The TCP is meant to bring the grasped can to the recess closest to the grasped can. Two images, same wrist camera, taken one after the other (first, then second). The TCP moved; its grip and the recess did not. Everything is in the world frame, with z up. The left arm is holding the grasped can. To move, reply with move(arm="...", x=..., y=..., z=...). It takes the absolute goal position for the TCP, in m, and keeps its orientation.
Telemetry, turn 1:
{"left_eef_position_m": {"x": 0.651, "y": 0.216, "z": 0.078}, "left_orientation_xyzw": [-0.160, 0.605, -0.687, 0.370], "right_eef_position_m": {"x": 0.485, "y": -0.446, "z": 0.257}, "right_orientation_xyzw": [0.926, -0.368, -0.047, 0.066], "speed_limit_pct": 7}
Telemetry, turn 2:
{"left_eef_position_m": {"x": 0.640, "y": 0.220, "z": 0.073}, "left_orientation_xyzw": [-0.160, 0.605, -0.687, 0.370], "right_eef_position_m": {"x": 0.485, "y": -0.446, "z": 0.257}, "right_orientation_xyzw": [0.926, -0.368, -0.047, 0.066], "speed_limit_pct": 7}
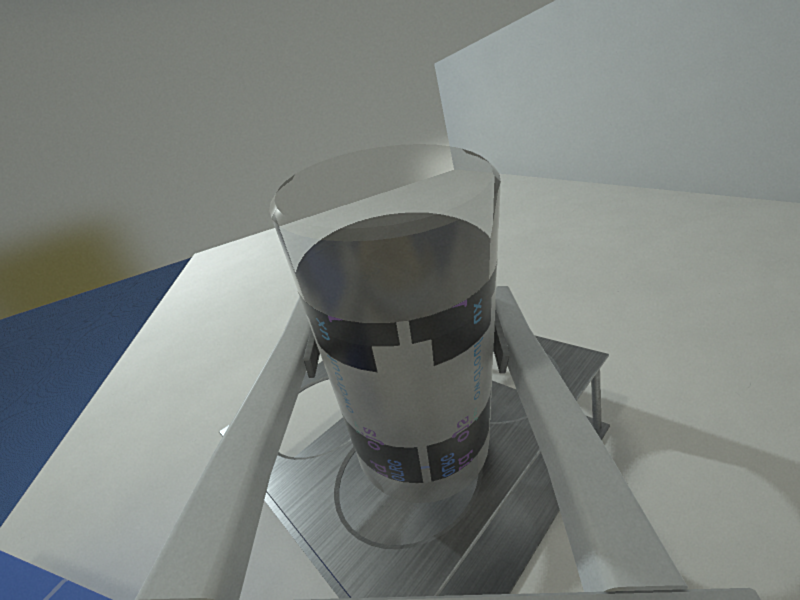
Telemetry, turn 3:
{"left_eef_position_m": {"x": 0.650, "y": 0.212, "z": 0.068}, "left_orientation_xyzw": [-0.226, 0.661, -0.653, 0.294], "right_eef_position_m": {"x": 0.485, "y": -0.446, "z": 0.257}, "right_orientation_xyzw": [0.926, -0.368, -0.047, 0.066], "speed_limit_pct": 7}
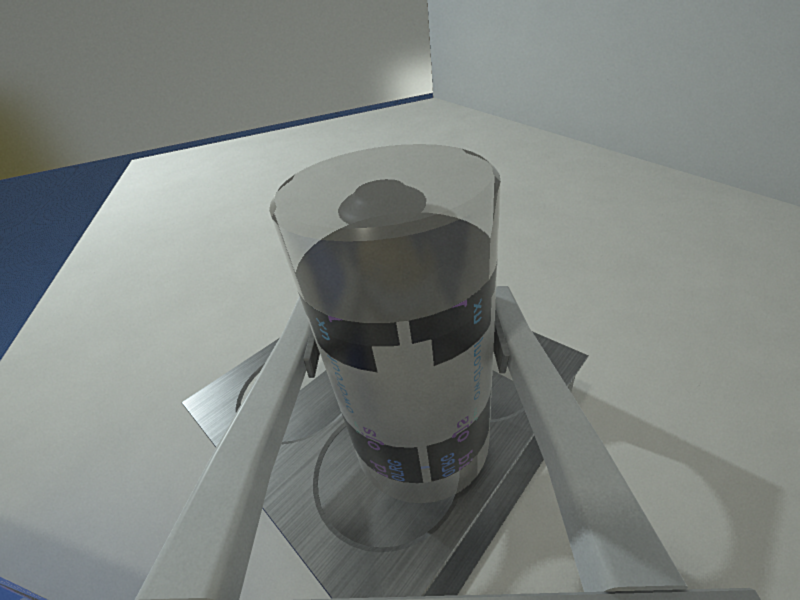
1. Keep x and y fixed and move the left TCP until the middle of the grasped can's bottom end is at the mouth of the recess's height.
move(arm="left", x=0.650, y=0.212, z=0.062)
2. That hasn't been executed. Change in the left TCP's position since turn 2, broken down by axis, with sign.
{"x": 0.010, "y": -0.008, "z": -0.005}
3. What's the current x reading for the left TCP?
0.650
